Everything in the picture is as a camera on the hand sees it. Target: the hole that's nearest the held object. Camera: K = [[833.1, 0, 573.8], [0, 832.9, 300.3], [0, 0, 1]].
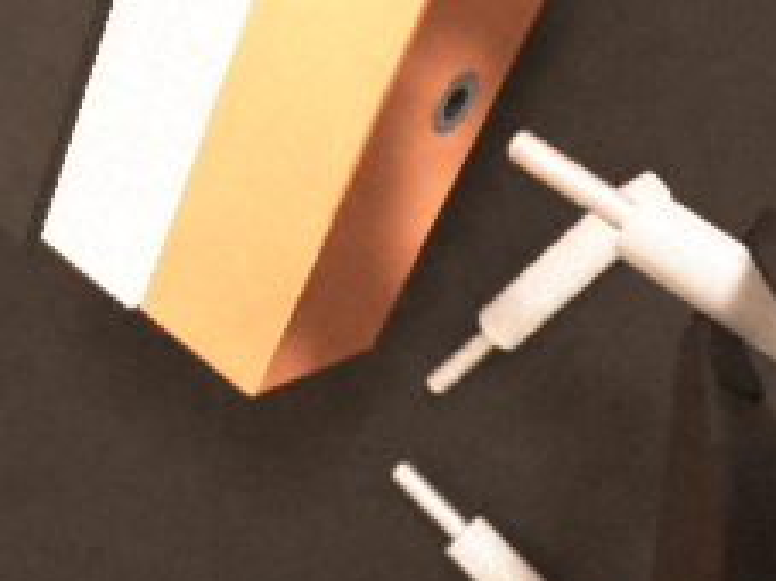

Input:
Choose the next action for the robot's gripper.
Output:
It's lined up and straight, so guide it straight in.

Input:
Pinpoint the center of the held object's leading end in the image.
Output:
[514, 143]

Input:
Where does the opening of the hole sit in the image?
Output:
[455, 103]

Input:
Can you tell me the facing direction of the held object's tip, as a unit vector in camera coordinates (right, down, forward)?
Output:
[-0.81, -0.56, 0.20]

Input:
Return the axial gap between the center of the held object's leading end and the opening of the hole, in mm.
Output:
9.4

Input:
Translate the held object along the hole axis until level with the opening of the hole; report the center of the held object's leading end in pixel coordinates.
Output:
[455, 104]
